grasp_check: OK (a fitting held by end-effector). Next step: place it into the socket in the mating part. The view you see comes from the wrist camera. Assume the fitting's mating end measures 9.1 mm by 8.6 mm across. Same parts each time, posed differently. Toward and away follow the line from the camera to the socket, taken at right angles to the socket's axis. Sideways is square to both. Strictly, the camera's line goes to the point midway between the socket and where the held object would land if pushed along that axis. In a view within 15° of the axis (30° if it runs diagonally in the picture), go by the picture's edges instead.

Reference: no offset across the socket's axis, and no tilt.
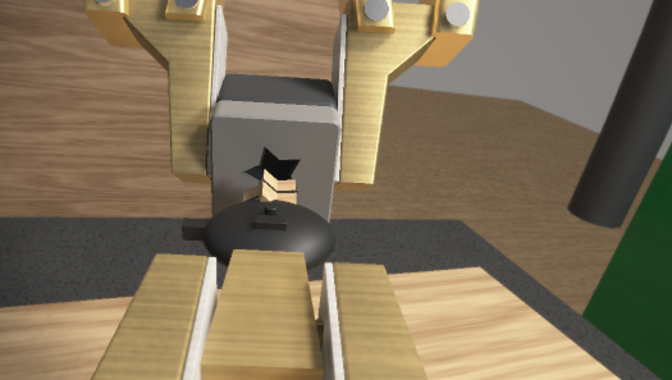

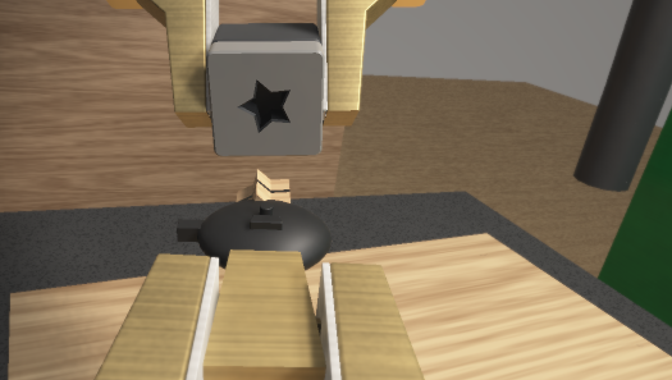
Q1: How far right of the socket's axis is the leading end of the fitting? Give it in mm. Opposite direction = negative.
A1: 0.6

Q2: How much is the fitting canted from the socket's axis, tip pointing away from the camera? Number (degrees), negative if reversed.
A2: 0.0

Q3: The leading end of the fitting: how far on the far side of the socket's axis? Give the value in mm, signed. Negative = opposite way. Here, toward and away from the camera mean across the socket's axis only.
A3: 6.7

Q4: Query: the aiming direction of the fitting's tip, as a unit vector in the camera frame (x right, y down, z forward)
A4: [-0.04, -0.55, 0.83]

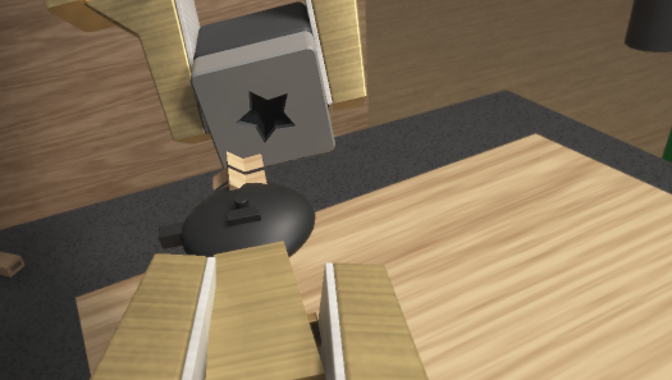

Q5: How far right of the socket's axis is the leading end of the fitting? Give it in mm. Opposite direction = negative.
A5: -4.7

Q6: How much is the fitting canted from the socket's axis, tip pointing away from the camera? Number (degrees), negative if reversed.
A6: -1.4

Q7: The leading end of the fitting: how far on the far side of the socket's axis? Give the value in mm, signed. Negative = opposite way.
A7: 2.2

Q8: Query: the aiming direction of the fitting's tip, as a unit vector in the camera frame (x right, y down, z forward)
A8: [-0.14, -0.67, 0.73]

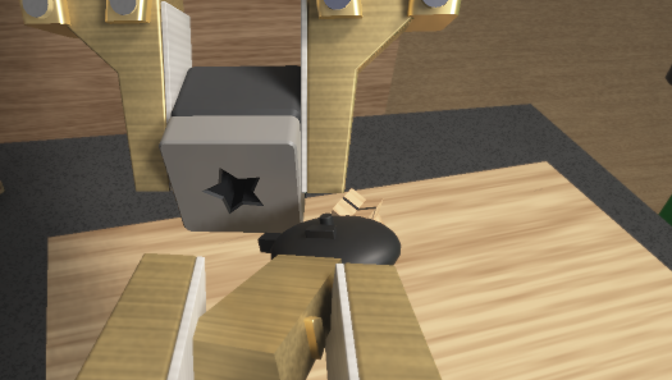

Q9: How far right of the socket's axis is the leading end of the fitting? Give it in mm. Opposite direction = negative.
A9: 22.3

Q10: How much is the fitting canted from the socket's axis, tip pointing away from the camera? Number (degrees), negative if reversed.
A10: 17.2

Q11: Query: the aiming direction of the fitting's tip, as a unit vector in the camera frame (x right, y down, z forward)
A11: [0.45, -0.43, 0.79]

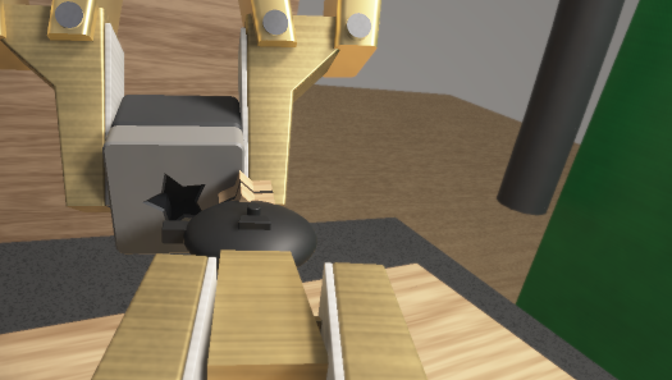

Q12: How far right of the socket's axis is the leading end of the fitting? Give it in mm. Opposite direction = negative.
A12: 11.6

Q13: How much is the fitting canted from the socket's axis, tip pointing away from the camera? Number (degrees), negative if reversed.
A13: 0.0

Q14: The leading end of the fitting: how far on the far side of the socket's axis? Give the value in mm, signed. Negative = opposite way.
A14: -2.0

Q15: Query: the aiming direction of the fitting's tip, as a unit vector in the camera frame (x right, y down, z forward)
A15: [-0.12, -0.54, 0.83]

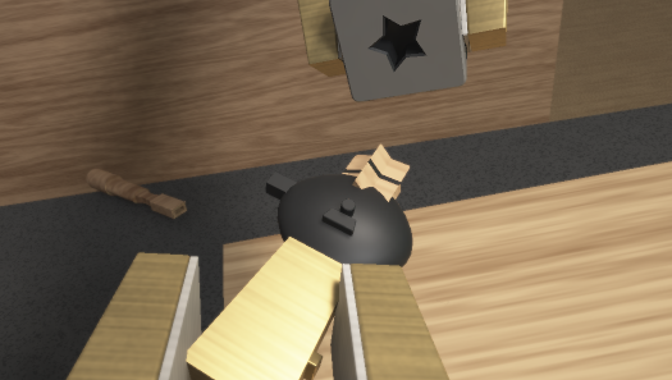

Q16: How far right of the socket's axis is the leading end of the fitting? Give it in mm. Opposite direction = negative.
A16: 2.5

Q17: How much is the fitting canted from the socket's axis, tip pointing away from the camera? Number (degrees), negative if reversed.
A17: -11.2

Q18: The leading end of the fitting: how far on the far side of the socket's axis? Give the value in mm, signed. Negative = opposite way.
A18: 7.3

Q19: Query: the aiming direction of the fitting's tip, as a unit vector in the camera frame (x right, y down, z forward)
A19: [0.51, -0.68, 0.53]

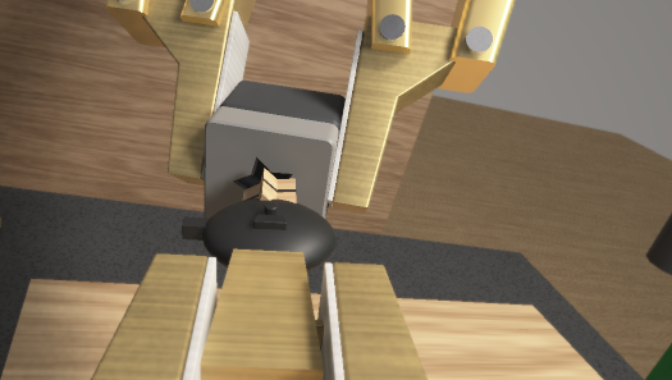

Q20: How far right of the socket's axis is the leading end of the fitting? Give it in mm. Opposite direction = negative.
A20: 1.5

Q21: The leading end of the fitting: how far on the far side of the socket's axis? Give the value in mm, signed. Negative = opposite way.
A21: -1.8

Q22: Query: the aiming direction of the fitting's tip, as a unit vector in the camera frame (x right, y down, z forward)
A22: [0.00, -0.56, 0.83]
